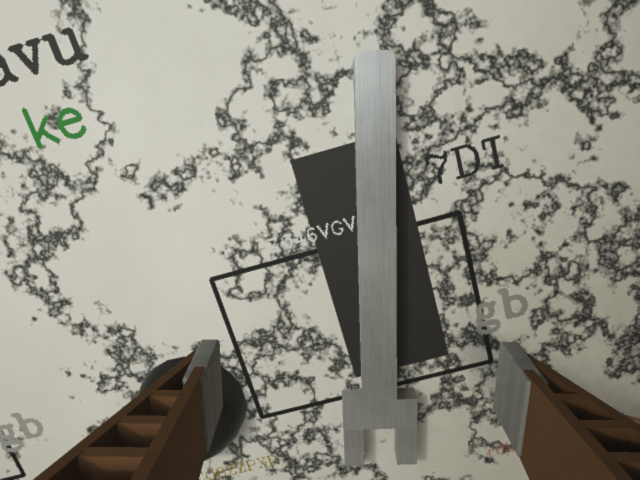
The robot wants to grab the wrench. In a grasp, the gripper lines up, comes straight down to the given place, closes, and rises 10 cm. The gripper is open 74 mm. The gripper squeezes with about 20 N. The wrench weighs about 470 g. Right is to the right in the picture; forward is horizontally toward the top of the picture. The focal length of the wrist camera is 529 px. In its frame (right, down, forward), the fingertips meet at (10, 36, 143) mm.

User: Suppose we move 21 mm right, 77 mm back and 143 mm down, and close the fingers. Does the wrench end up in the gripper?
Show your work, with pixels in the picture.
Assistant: Open fingertips: (311, 359) and (440, 360)
Their height above the table: 7 mm
Way in: clear.
The fingers overlap it by 4 mm from their tips.
Width at the pads: 20 mm
Once gripped, the pads press on it head-on.
Weight: about 470 g
Center of mass: (377, 297), 38 mm horizontally from the middle of where it's gripped
The pads can hold that.
Answer: Yes
